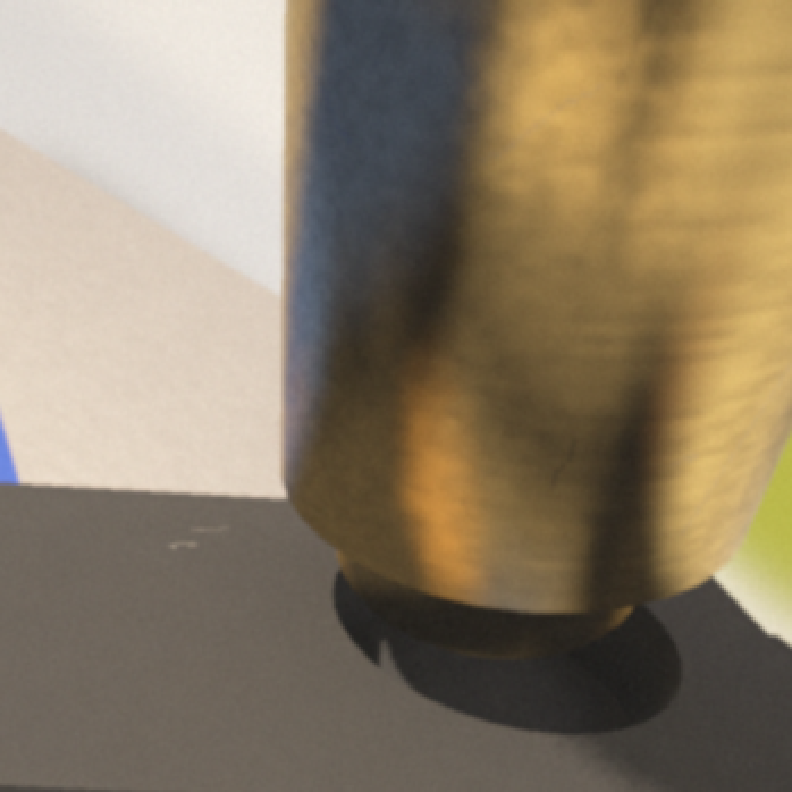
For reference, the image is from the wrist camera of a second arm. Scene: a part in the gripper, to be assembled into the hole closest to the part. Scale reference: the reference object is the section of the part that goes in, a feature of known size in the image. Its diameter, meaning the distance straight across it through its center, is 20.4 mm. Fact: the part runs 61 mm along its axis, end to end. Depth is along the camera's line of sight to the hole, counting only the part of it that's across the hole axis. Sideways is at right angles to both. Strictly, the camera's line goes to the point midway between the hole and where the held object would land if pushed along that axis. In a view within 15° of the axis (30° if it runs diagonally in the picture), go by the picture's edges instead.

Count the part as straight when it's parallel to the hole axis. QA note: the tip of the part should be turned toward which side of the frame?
Left
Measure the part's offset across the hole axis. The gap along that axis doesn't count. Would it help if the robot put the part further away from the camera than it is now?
No
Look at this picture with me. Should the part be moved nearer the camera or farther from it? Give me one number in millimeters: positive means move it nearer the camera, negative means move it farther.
+2.5 mm
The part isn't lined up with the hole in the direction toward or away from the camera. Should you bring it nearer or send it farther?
Nearer
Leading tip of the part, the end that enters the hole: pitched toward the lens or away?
Away
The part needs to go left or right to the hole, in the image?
Right
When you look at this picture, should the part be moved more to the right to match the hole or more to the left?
right
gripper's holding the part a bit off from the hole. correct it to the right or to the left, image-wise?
to the right
